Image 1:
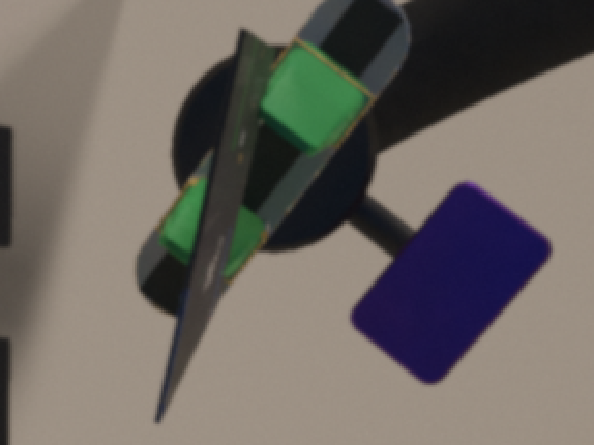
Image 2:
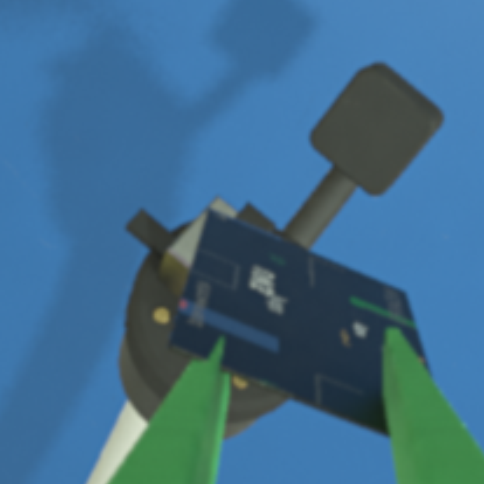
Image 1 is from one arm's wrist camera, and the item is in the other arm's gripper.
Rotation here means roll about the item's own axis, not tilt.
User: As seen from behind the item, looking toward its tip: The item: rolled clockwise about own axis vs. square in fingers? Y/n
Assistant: Yes
